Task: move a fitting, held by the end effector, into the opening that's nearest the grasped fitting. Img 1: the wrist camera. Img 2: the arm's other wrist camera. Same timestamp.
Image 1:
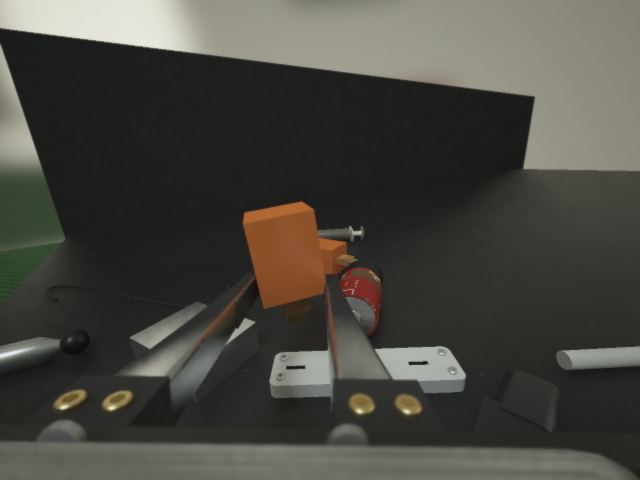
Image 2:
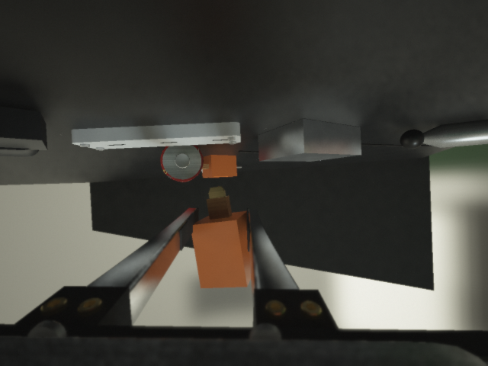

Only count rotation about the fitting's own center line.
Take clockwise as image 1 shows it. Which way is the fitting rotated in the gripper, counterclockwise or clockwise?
Counterclockwise

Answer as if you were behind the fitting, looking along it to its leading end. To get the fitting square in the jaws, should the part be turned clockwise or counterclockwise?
Clockwise

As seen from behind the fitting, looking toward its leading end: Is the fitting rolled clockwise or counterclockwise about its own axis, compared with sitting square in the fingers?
Counterclockwise
